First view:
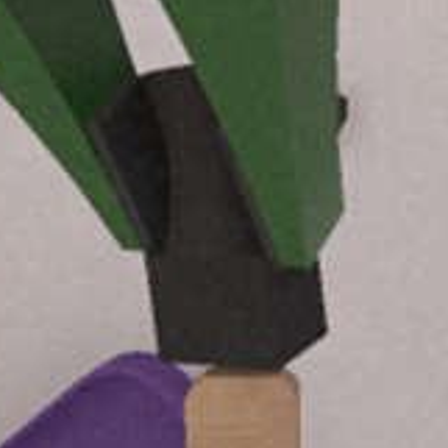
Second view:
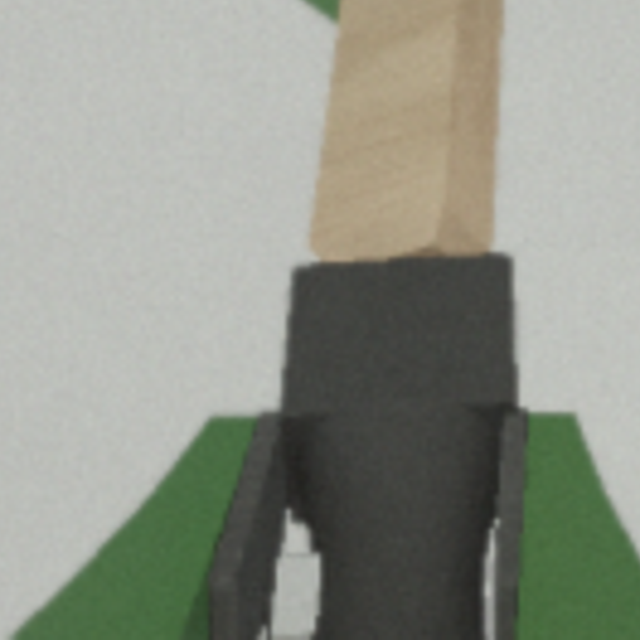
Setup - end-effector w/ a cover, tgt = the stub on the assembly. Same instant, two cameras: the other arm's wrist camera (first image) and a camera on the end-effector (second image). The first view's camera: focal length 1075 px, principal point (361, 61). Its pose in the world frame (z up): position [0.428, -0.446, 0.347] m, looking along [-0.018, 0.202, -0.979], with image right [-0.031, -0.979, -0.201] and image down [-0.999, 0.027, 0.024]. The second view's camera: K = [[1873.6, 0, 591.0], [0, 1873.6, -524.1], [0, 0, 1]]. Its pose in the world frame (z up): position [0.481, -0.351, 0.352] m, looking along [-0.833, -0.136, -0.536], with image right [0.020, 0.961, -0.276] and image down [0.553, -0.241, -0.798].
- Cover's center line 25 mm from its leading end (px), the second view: (398, 608)
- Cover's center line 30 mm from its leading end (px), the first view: (212, 114)
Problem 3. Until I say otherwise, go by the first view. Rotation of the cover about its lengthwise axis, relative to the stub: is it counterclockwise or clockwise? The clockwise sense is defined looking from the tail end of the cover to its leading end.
Clockwise
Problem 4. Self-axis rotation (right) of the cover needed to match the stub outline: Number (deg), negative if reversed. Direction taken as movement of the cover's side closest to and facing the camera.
28.2
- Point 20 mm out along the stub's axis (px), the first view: (243, 211)
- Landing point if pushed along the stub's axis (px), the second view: (408, 281)
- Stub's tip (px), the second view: (398, 272)
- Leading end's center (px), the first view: (244, 348)
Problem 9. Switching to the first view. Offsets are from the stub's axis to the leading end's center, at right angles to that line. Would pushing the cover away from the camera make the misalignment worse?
Yes
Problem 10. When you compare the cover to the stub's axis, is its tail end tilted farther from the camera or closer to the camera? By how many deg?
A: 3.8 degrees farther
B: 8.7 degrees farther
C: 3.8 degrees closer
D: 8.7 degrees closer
C
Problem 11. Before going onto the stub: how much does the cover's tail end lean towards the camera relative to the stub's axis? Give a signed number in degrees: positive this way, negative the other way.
3.8
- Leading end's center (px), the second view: (405, 309)
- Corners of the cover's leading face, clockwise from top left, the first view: (155, 362), (215, 326), (331, 333), (278, 373)
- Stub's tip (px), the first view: (244, 371)
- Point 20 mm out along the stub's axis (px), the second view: (375, 516)
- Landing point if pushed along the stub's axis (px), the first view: (244, 368)
